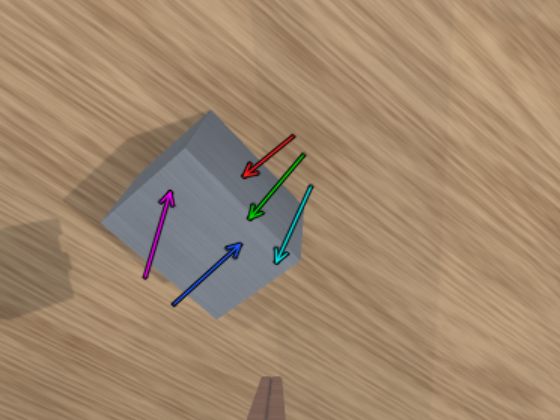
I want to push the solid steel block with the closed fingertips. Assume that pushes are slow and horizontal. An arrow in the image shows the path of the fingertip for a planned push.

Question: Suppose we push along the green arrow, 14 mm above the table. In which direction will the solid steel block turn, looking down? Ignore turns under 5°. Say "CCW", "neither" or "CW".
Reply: CW
